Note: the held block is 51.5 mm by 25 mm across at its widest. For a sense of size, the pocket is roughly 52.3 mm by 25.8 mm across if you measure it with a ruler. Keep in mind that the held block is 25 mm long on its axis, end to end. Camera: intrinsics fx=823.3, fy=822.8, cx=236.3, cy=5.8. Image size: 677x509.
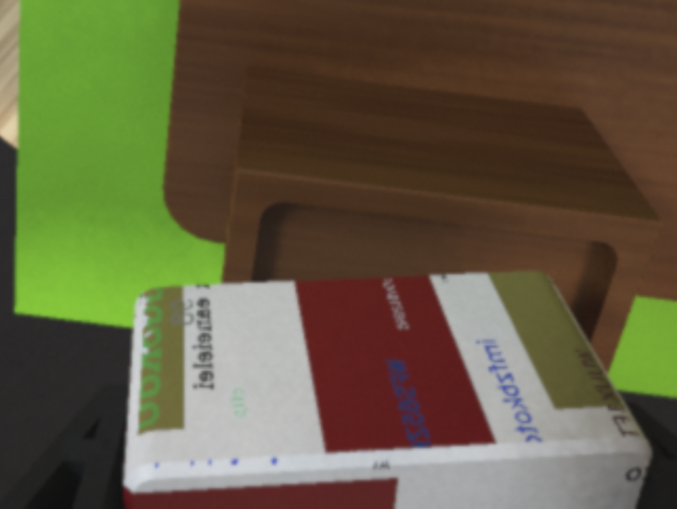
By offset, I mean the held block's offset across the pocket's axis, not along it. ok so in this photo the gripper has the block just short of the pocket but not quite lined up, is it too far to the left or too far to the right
too far to the left

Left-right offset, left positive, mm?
12.6 mm

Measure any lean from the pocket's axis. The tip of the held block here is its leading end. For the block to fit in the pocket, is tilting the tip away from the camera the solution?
Yes

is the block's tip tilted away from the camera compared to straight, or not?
no

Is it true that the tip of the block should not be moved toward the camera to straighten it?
Yes

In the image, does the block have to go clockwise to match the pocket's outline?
Yes.

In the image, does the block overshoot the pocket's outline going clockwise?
No.

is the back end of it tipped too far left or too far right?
right

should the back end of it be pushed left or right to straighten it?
left

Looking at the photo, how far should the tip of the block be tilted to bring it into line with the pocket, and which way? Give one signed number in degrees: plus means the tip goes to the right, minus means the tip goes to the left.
6°

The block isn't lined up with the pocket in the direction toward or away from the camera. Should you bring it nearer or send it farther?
Farther

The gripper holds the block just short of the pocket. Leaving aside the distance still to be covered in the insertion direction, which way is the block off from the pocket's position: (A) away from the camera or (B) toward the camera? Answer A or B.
B

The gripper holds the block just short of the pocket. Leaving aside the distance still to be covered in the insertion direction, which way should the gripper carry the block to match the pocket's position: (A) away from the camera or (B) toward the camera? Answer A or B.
A
